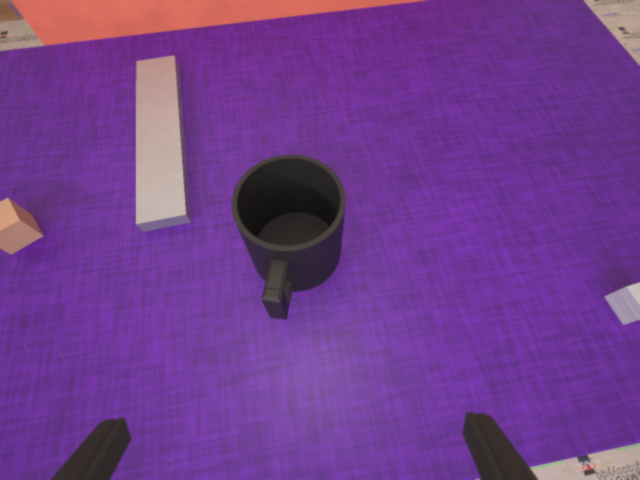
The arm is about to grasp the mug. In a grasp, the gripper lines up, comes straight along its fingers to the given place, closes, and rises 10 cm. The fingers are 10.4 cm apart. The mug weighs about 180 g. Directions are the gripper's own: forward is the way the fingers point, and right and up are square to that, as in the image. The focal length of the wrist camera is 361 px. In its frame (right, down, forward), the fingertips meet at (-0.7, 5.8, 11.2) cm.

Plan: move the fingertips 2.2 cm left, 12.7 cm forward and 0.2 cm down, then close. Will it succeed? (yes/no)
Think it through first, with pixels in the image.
Open fingertips: (190, 256) and (354, 253)
Their height above the table: 6.5 cm
Way in: clear.
The fingers overlap it by 0.7 cm from their tips.
Width at the pads: 1.1 cm
Once gripped, the pads press on it about 5° from head-on.
Weight: about 180 g
Center of mass: (292, 238)
The pads can hold that.
Answer: yes
